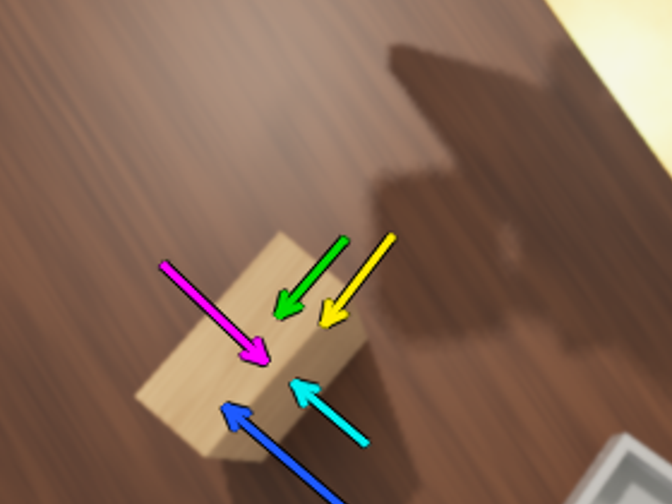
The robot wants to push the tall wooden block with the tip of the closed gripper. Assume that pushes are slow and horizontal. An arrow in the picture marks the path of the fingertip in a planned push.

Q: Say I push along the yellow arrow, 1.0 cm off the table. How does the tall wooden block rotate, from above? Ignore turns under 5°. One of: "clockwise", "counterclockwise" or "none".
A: none

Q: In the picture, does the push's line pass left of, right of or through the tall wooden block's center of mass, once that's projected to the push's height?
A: Through it

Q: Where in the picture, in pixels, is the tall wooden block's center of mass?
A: (269, 362)

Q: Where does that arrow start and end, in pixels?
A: From (391, 237) to (324, 323)
